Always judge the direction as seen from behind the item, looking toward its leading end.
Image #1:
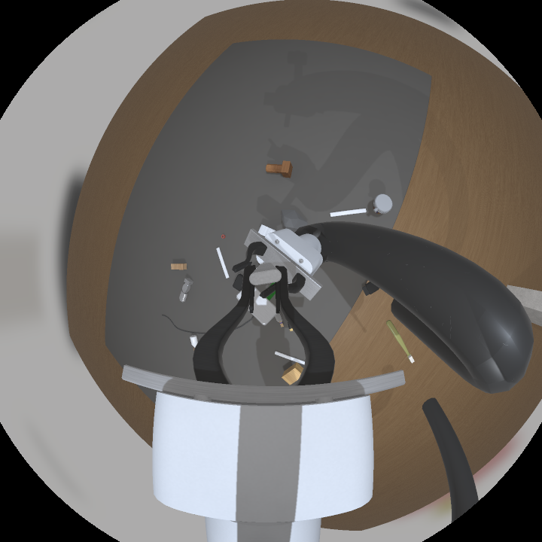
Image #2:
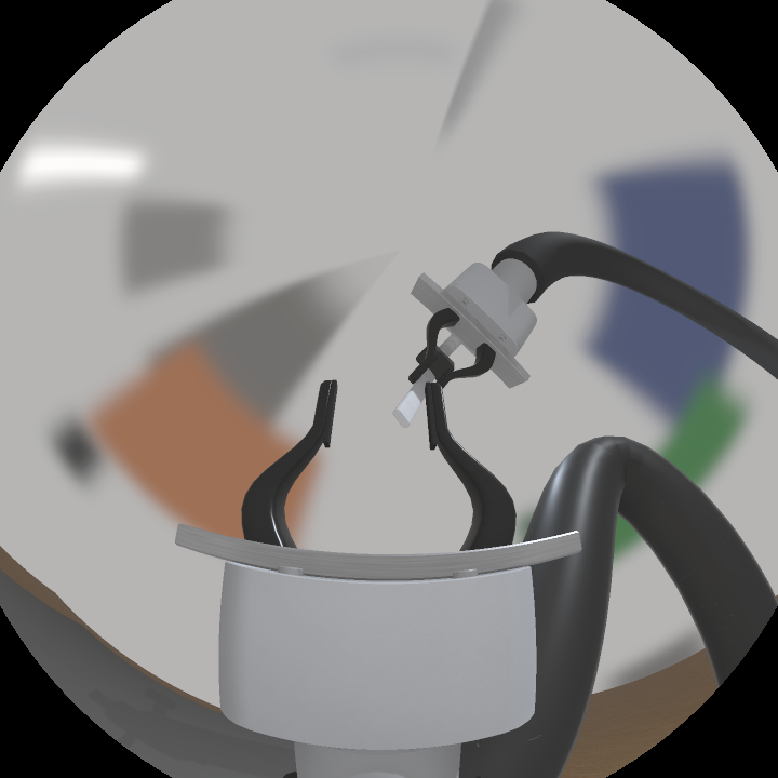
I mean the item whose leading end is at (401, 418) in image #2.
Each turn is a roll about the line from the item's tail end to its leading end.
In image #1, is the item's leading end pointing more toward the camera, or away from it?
away
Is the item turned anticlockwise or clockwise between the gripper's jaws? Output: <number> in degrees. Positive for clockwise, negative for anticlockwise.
-10
